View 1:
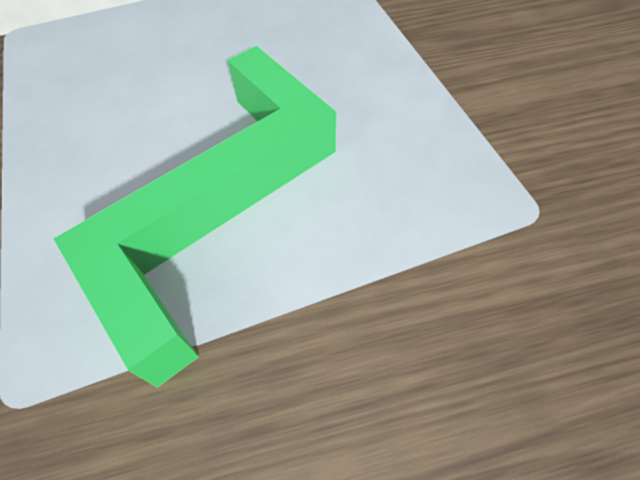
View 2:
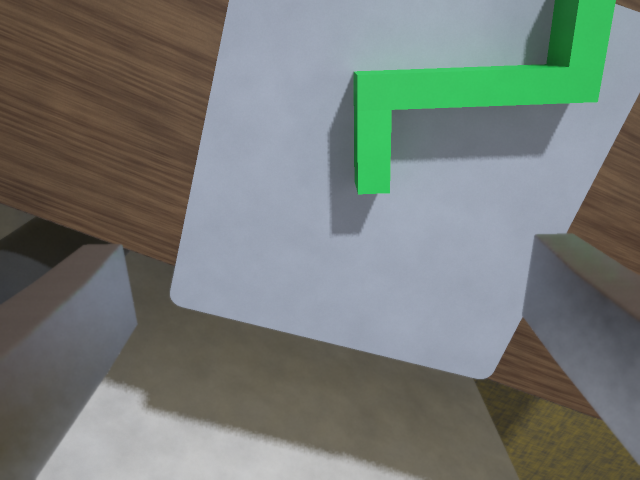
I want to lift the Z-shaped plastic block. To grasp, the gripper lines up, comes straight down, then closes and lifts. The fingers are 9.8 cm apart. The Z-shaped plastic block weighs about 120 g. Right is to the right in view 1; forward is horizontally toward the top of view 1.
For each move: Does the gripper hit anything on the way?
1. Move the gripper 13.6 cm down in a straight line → No.
